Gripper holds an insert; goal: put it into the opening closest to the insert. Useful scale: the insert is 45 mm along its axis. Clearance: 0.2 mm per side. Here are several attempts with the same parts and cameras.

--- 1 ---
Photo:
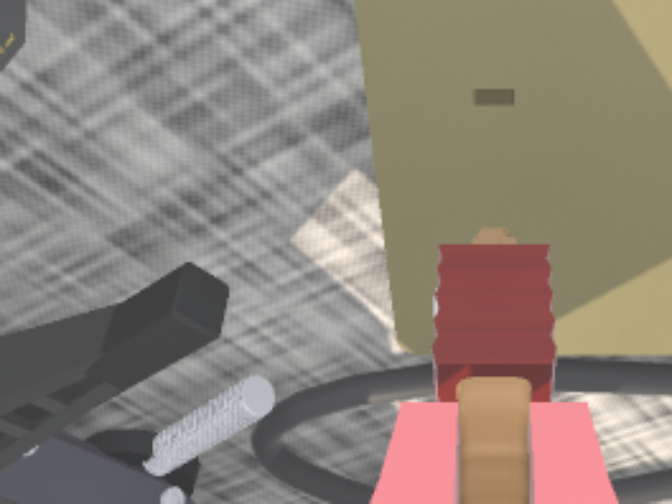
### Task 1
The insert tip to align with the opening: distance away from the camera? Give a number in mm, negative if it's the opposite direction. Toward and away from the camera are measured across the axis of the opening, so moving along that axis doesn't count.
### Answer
0.0
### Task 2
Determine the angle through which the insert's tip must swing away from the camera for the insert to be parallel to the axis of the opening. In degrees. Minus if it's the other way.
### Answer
0
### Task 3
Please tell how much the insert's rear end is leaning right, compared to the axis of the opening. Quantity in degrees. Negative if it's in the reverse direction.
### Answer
0
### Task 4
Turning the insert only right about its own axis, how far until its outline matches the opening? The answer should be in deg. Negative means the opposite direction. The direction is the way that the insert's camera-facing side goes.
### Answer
0
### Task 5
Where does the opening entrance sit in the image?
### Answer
(494, 98)

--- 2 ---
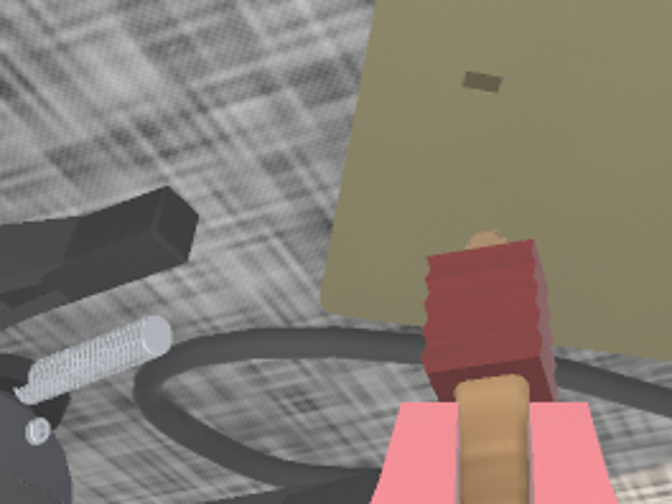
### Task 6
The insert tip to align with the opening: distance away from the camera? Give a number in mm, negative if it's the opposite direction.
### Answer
+3.1
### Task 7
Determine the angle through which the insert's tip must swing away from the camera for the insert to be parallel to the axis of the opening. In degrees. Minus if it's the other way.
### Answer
-1
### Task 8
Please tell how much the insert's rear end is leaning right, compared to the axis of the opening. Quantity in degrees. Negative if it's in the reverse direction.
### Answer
+1
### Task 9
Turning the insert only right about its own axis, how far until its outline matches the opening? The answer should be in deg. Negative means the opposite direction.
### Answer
+26
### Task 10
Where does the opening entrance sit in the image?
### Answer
(482, 83)

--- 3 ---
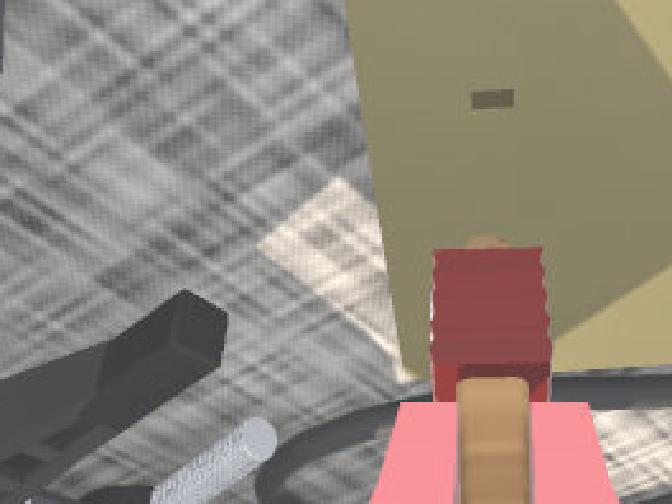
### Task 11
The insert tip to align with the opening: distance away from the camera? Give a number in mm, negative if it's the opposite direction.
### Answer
-3.4
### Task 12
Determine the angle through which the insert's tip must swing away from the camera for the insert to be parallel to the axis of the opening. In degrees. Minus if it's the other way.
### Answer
0
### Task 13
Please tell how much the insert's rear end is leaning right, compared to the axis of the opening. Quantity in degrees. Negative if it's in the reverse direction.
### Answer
-1
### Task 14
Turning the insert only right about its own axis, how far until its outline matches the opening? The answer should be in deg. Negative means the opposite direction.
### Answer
-2
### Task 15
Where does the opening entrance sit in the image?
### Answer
(492, 101)

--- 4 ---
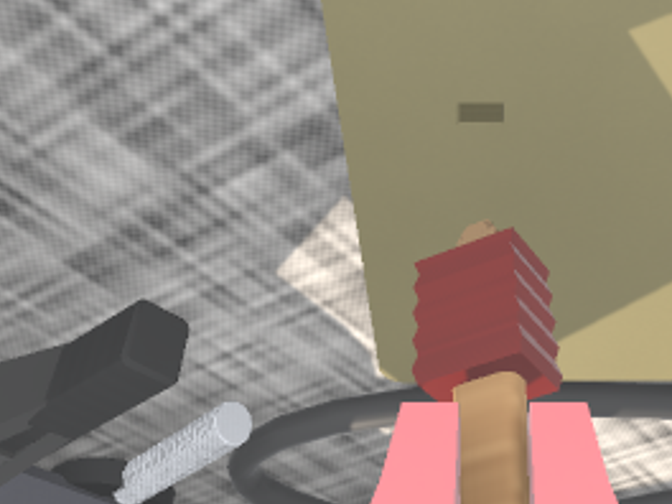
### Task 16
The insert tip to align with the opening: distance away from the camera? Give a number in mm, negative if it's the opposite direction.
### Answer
-3.8
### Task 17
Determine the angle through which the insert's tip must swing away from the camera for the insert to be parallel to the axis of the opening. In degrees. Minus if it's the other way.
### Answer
+2
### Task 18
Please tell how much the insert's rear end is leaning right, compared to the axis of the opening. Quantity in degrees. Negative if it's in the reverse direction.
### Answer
+2
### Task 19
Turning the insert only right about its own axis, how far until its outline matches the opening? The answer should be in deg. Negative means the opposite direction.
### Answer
+27
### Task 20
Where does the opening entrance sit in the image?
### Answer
(480, 114)

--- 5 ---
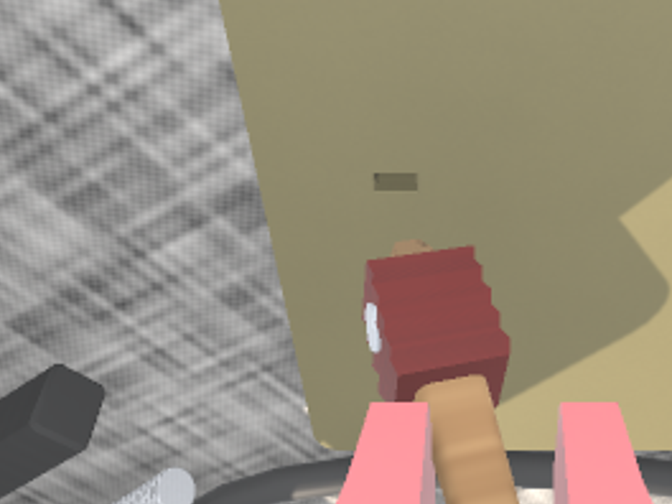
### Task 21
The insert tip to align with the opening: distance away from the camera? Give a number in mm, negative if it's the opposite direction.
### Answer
+2.4
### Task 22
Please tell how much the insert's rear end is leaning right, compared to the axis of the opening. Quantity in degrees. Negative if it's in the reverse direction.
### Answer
+18
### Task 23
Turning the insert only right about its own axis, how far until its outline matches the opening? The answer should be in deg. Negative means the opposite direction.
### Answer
-8
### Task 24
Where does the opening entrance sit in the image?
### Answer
(395, 183)
